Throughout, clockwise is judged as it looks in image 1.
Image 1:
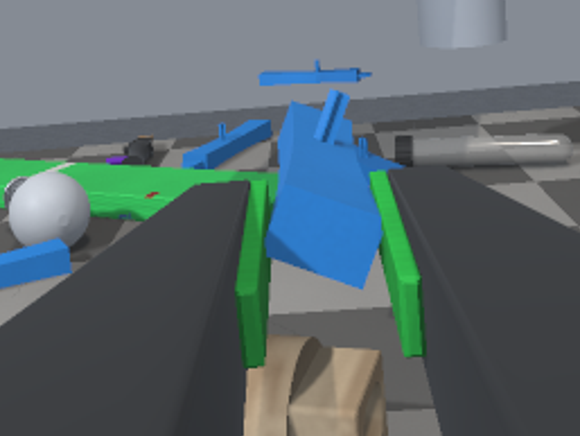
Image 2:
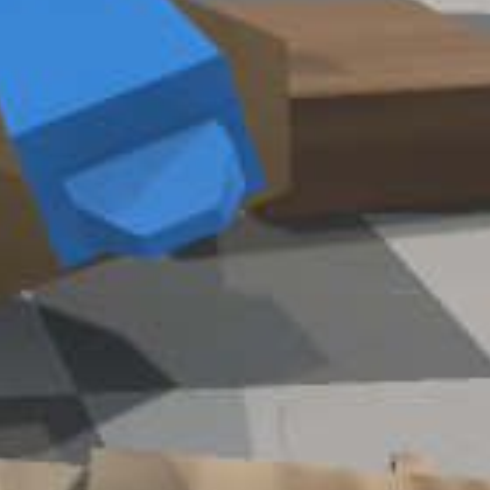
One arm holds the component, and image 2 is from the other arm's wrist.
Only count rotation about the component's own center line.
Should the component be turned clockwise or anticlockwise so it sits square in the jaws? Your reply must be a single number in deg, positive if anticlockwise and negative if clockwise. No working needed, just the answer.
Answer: 24
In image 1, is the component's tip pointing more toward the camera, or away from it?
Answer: Away
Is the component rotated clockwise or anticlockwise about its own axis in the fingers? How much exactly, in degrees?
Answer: 24° clockwise
